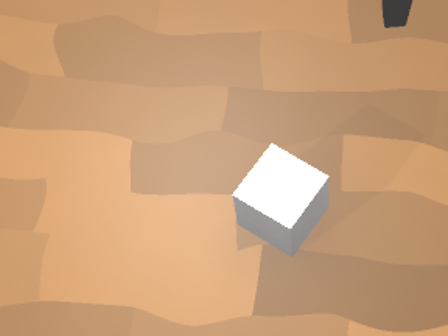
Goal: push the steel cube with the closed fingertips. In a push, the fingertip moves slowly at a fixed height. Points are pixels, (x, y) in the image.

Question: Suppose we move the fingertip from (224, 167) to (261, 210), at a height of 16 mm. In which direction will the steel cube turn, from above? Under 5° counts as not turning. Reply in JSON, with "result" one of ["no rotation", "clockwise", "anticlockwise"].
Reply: {"result": "anticlockwise"}
